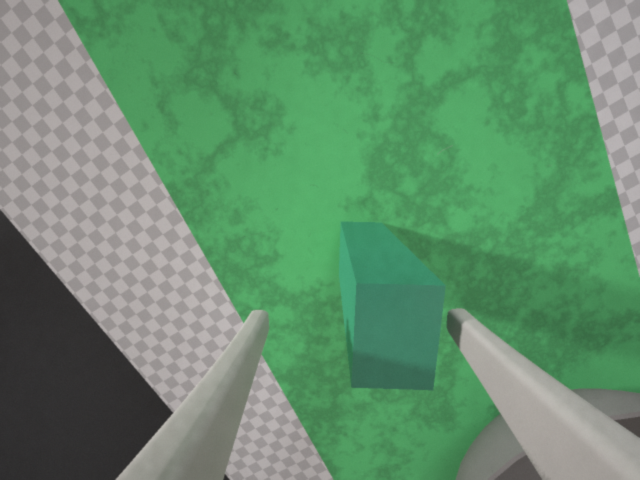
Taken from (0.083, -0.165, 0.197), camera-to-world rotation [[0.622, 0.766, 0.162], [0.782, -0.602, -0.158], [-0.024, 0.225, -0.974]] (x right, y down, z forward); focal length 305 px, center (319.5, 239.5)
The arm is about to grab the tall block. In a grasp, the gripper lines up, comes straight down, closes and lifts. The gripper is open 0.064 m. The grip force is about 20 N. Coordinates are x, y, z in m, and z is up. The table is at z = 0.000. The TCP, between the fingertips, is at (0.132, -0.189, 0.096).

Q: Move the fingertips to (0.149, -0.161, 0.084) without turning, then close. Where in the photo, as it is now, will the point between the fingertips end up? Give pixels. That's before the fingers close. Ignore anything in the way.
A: (438, 297)

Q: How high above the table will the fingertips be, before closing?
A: 0.084 m

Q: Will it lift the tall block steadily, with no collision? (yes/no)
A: no

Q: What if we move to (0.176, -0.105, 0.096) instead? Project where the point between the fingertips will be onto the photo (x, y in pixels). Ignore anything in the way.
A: (634, 275)

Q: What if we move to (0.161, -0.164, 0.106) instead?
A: (472, 356)

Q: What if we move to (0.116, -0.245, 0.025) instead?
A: (256, 296)

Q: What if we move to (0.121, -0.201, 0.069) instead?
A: (316, 289)

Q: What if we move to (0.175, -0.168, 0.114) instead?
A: (499, 408)

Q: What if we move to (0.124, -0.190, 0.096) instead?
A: (341, 306)
